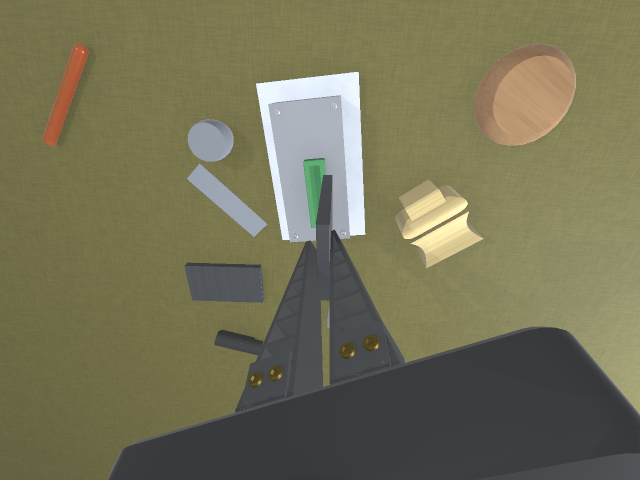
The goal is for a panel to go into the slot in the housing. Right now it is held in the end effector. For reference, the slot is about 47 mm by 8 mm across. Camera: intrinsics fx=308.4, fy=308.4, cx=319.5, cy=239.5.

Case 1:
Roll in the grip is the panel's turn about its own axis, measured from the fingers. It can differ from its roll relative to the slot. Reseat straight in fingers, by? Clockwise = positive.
-26°
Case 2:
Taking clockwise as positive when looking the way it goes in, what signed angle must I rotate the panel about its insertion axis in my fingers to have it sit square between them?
-26°
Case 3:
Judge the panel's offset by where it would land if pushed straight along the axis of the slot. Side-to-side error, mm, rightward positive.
9.1 mm
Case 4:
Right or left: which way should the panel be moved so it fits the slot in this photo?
left
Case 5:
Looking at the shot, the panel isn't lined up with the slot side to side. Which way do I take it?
Left
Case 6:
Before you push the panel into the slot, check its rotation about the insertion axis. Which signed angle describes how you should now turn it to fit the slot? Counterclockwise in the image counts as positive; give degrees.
+5°
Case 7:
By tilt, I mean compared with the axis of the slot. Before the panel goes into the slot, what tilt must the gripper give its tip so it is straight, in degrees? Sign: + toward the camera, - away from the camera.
-2°
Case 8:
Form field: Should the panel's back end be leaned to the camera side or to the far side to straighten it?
The back end should be leaned 2° to the camera side.
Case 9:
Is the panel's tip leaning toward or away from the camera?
It's leaning toward the camera.
